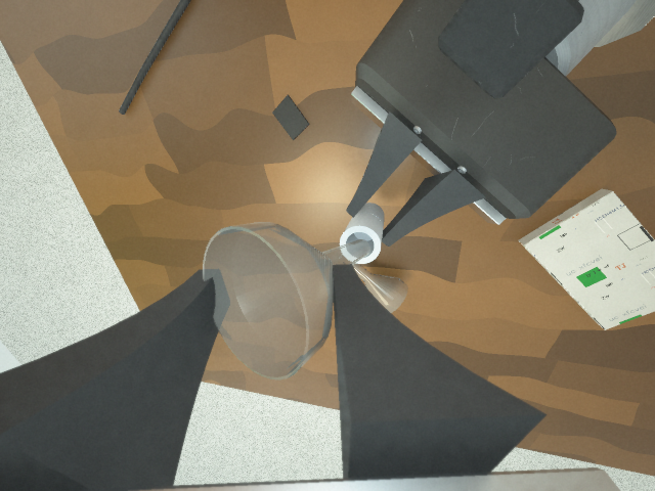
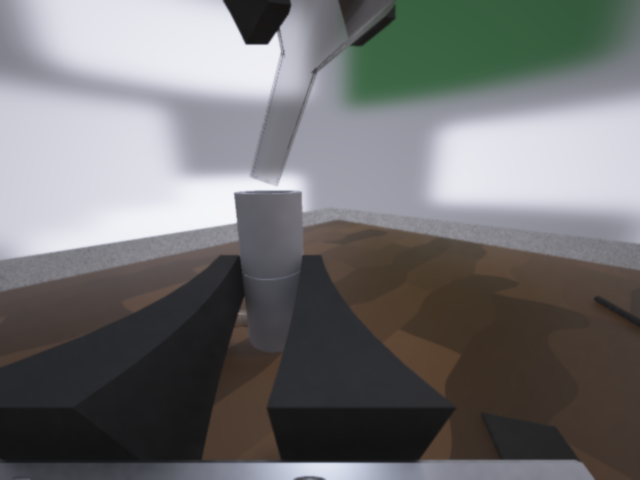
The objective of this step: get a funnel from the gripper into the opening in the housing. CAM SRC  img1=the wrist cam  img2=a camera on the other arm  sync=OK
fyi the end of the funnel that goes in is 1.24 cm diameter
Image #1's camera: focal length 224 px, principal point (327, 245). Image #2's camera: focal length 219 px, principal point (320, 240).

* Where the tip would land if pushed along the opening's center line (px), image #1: (362, 245)
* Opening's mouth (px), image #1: (359, 245)
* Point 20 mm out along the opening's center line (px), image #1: (354, 261)
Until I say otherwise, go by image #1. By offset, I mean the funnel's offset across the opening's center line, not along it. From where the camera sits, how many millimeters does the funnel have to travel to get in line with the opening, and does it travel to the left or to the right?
1.7 mm, to the left
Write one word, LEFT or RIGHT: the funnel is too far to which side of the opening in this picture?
RIGHT
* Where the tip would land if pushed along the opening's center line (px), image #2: (264, 191)
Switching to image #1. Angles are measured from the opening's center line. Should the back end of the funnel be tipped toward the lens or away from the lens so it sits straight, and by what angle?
Away from the lens, 4°
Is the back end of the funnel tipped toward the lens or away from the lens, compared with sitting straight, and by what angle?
Toward the lens, 4°
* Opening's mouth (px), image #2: (268, 191)
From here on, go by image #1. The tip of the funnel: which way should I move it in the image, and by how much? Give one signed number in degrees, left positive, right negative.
20°
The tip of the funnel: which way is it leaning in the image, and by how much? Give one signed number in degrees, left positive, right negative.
-20°
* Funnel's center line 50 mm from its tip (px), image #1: (304, 276)
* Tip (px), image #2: (263, 181)
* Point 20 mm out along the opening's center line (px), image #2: (264, 130)
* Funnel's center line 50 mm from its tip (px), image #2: (311, 23)
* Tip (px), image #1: (362, 247)
